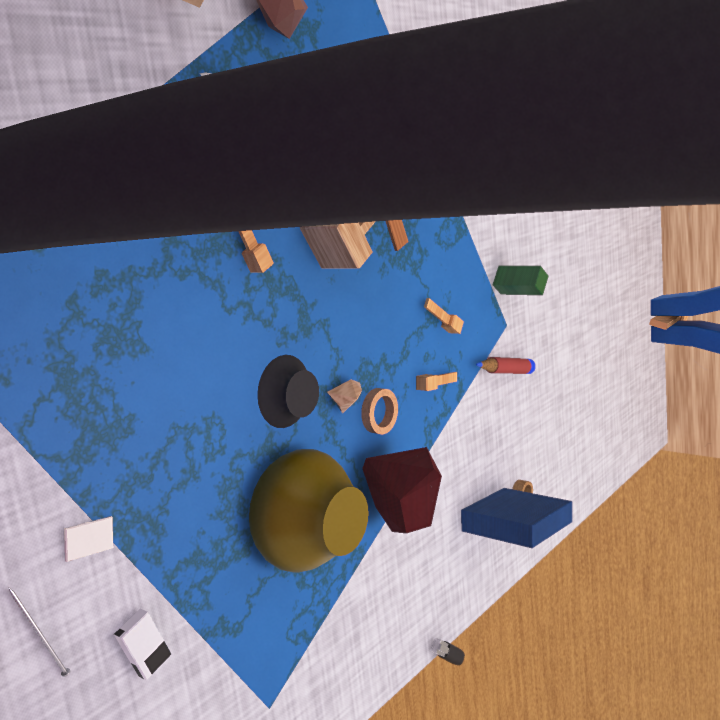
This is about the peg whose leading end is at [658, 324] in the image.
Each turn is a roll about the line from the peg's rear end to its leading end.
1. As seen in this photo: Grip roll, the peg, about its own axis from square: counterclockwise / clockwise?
Clockwise
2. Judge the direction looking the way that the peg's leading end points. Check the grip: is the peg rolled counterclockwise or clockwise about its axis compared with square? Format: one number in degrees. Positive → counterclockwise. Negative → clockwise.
+18
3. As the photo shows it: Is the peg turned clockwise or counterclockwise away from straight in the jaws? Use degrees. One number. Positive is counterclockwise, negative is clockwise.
-18
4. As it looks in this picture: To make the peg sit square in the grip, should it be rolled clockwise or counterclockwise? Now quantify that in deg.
Counterclockwise, 18°
